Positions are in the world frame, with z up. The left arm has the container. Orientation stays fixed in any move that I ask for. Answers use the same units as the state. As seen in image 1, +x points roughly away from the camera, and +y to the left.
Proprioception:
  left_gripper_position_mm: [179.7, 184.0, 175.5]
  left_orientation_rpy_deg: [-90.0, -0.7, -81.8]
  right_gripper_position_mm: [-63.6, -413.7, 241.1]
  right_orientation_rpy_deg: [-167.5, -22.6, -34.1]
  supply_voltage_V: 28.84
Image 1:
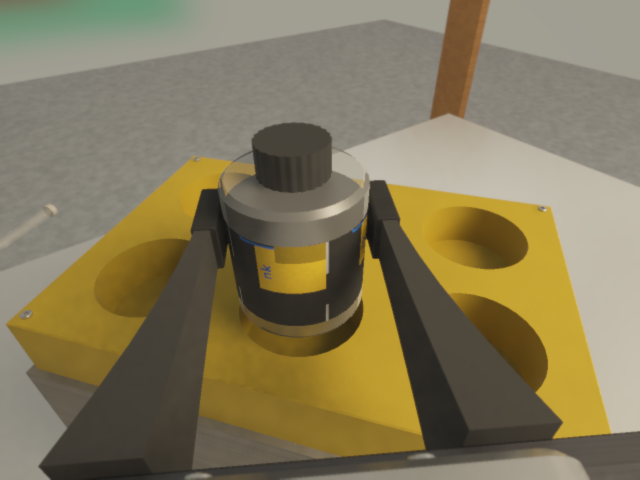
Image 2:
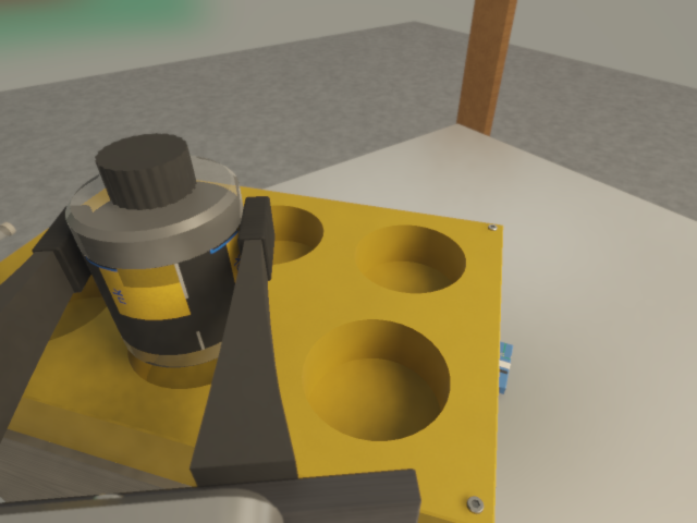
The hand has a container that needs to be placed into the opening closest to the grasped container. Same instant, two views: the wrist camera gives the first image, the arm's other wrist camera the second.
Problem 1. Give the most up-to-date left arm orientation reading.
[-90.0, -0.7, -81.8]
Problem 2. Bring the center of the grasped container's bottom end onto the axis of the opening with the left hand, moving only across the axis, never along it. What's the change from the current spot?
[-0.2, -0.1, 0.0]
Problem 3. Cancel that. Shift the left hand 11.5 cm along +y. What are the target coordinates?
[179.7, 299.0, 175.5]
